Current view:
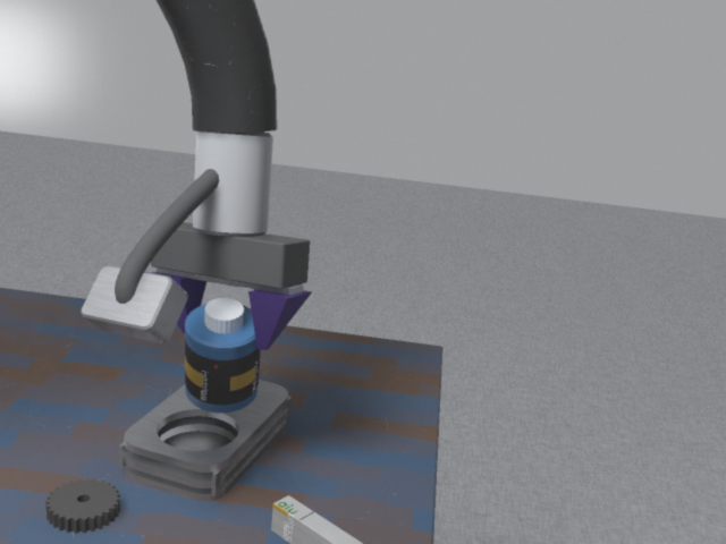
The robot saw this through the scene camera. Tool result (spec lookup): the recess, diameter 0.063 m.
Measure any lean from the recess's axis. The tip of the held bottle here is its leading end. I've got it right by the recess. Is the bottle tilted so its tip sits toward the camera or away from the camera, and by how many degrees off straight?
Tip away from the camera, 14°
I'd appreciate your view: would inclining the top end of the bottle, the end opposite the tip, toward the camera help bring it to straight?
No
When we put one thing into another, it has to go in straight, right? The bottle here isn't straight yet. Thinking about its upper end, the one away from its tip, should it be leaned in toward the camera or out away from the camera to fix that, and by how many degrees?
Out away from the camera, 14 degrees.
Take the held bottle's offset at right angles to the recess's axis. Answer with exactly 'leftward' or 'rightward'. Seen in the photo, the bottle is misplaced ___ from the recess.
rightward
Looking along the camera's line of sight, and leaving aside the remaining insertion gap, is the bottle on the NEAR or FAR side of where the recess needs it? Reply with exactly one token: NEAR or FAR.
FAR
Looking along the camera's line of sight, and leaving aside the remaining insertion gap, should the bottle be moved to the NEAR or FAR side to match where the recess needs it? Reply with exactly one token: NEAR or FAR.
NEAR
